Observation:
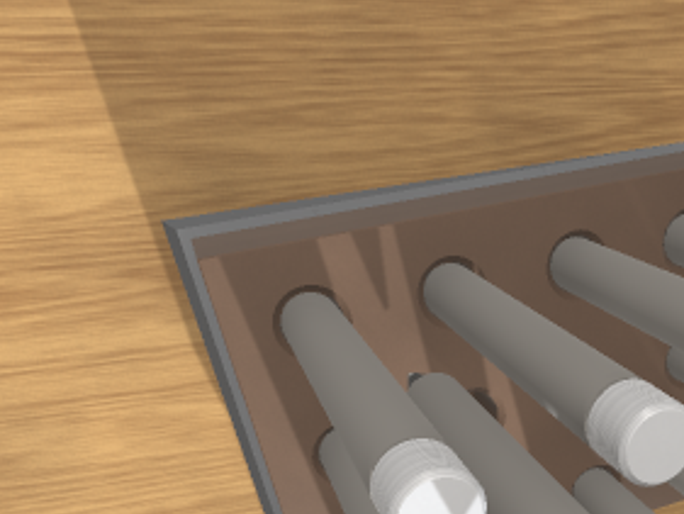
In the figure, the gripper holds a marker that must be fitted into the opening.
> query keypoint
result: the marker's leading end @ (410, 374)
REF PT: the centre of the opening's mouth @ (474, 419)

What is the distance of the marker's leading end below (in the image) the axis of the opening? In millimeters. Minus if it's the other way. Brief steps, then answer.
Leading end at (410, 374), opening at (474, 419)
Gap along the axis ≈ 7.9 mm
Pushed straight in, it lands at (402, 365)
Its miss has a component of 65.7 px toward the top of the picture
Scale that way ≈ 3.59 px/mm
Offset = 65.7 / 3.59 = 18.3 mm
Answer: -18.3
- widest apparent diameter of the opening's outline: 55 px
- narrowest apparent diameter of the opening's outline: 48 px
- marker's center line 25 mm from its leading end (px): (441, 410)
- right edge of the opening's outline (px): (500, 415)
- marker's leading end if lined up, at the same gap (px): (484, 430)
